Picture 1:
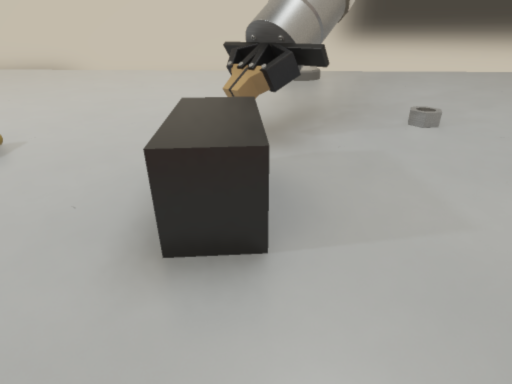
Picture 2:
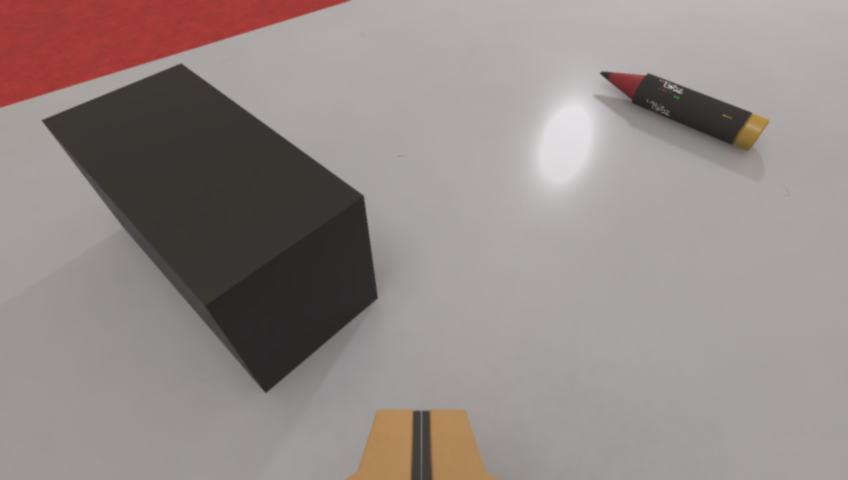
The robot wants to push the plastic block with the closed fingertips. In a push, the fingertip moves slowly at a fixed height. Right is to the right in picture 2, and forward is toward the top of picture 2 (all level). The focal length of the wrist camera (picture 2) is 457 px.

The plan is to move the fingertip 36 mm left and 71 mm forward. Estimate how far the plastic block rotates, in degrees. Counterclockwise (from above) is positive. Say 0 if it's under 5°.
9

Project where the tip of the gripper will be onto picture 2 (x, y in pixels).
(311, 218)

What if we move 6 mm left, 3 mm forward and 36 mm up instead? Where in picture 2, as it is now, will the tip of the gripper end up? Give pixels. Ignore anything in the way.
(385, 370)

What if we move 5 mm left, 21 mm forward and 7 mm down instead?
(401, 375)

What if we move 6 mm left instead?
(397, 450)

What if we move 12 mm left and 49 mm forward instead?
(382, 274)
